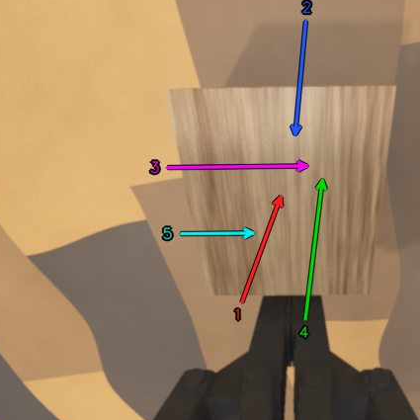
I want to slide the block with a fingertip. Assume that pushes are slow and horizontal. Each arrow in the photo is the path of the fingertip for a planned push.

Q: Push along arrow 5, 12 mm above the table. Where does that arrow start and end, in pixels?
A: From (181, 233) to (252, 233)

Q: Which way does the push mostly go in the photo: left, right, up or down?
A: right

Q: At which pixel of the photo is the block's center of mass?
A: (289, 180)

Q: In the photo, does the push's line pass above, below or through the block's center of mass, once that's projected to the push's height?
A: Below it

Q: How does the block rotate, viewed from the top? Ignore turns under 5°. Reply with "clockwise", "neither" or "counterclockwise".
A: counterclockwise
